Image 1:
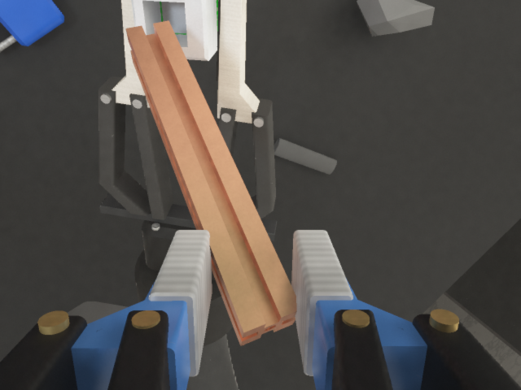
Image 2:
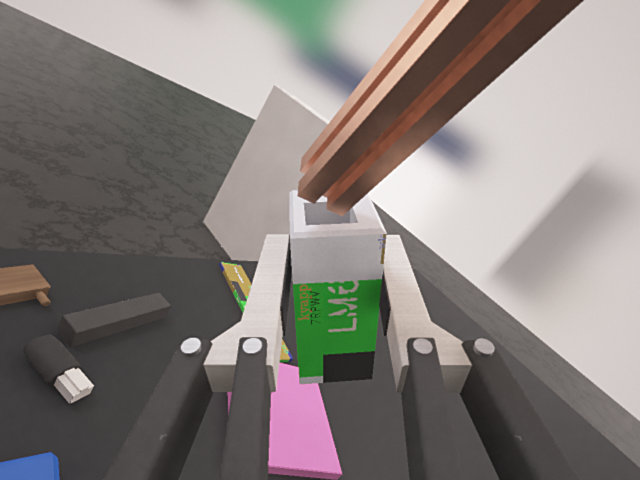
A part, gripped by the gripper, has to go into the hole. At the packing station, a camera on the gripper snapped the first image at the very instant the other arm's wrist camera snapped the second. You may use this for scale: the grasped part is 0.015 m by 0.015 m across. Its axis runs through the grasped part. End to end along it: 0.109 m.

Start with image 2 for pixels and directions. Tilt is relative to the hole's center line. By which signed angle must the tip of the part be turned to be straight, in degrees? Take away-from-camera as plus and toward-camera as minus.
-26°
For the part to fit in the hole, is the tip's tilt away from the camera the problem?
Yes
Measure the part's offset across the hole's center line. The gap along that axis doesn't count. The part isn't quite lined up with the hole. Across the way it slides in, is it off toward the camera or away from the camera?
toward
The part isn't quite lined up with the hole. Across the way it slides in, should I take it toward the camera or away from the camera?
away
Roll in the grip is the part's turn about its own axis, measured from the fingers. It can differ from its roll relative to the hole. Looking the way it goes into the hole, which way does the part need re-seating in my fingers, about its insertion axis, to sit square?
Counterclockwise
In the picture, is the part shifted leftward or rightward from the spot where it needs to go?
It's shifted leftward.
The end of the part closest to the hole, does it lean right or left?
It leans left.
